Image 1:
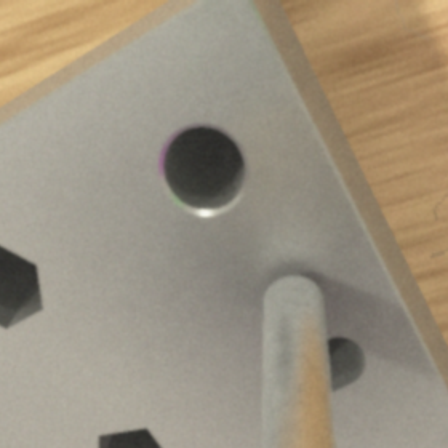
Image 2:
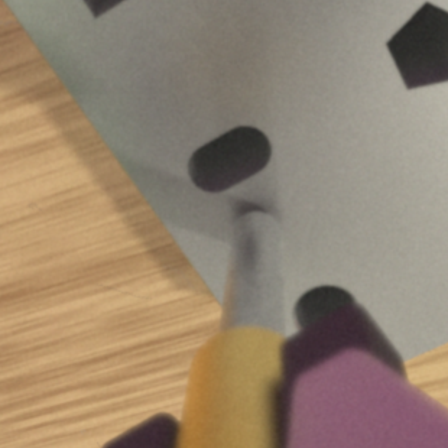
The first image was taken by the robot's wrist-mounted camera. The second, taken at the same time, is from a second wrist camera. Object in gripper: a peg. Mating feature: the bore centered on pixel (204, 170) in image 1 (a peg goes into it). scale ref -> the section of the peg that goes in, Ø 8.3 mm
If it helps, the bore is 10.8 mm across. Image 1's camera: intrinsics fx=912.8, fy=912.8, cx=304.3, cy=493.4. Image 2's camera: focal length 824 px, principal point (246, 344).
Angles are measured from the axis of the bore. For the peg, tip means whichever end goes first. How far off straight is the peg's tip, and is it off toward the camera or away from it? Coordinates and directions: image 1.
5°, toward the camera
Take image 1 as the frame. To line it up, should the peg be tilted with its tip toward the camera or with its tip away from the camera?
Tilt it 5° with its tip away from the camera.
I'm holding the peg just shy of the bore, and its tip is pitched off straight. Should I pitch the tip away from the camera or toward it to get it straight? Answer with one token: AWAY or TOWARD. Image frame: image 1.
AWAY
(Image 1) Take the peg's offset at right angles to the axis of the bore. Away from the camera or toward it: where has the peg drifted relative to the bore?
Away from it
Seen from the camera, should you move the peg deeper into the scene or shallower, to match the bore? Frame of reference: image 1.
Shallower
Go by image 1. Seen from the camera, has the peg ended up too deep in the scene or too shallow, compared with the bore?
Too deep
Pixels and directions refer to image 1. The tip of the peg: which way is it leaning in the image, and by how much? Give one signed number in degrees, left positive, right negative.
3°
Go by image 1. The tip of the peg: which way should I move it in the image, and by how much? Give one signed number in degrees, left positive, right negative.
-3°
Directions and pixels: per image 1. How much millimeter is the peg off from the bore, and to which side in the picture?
14 mm to the right
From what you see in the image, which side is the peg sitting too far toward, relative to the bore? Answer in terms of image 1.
The right
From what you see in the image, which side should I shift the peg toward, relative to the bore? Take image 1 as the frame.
The left
